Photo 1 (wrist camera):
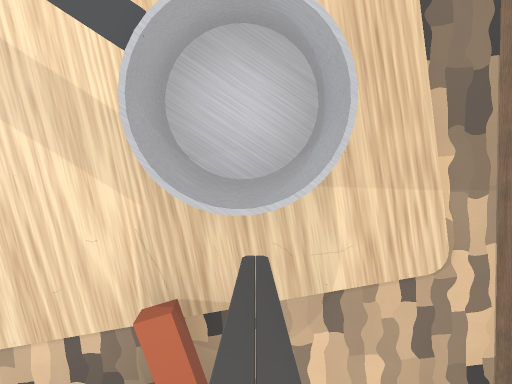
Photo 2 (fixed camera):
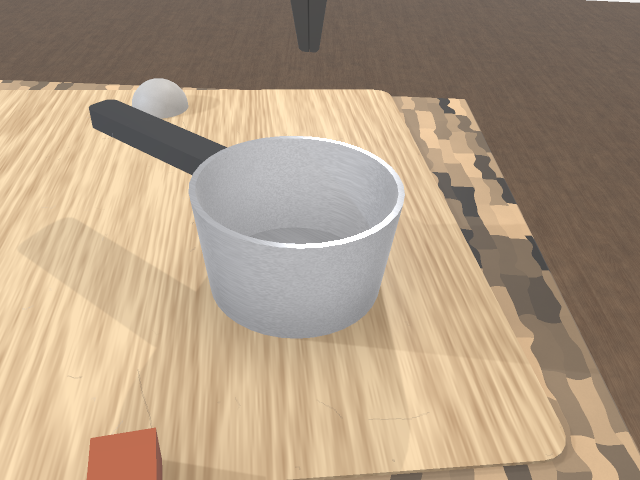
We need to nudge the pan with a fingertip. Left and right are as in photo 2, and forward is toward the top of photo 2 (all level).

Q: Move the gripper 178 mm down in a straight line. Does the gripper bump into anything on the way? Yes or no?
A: Yes
